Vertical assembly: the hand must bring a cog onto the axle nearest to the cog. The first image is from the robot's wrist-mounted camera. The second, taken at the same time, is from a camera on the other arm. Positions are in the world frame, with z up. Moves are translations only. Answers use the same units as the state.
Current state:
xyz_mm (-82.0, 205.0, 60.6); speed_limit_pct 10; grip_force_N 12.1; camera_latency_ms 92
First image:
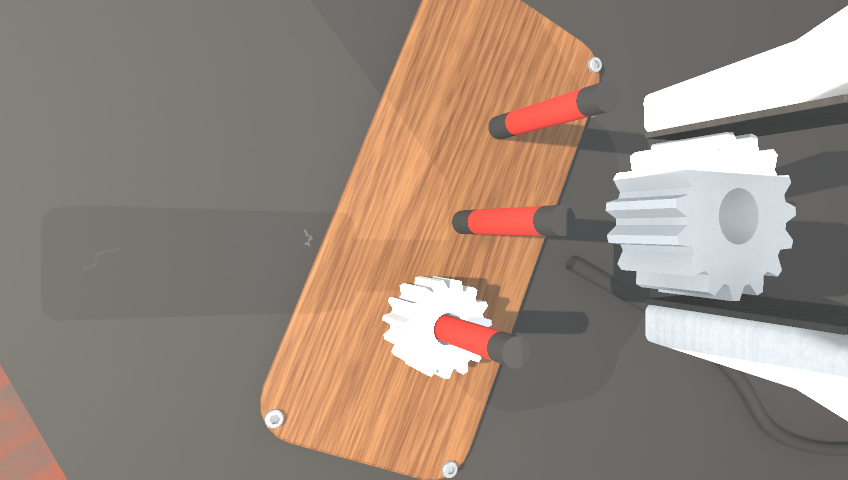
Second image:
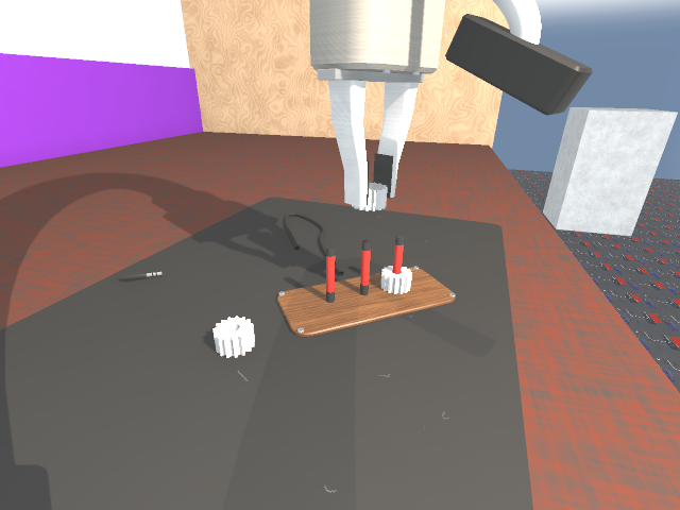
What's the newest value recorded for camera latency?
92 ms
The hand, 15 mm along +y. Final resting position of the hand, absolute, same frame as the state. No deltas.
(-82.0, 220.0, 60.6)
